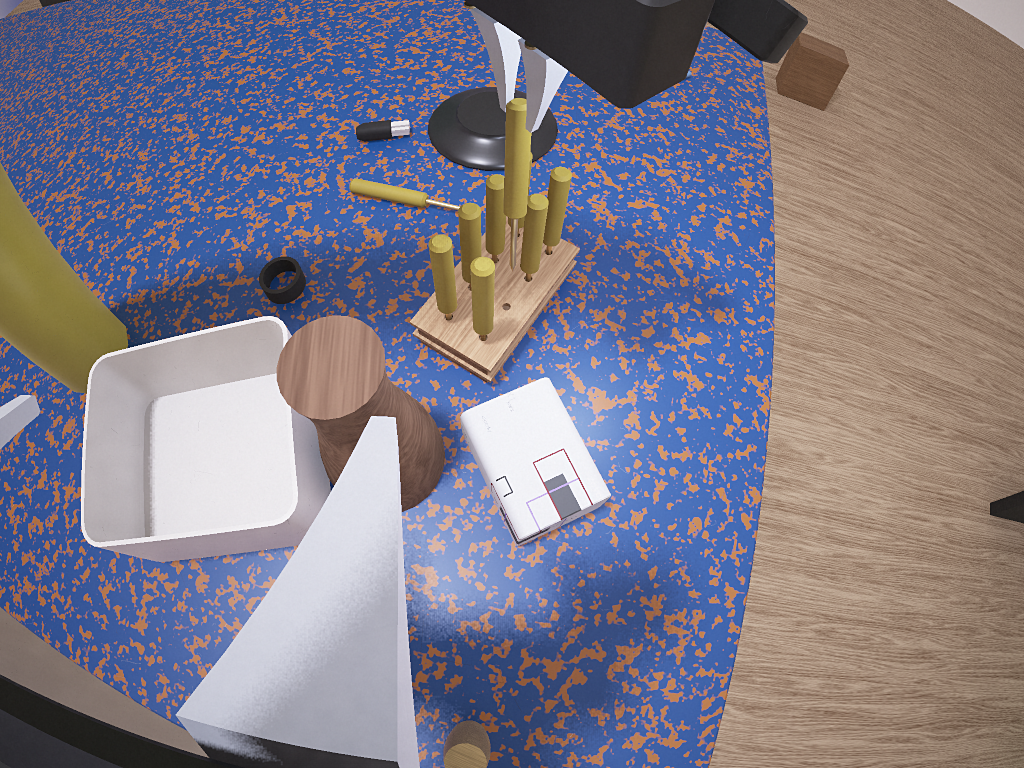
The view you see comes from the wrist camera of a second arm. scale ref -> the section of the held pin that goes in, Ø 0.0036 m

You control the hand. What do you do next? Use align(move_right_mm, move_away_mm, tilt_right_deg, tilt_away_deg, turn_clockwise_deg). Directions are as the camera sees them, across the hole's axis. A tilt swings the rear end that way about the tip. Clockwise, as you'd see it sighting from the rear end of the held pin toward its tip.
align(-2.1, -0.6, 1, -14, 0)

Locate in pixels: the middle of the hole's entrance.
(506, 306)

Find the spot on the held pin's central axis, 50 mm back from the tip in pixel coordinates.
(515, 196)

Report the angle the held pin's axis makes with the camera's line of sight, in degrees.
48.4°

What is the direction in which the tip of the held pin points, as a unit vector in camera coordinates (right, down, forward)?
[-0.03, 0.60, 0.80]

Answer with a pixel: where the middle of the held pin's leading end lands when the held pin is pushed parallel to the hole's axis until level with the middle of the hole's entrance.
(510, 306)
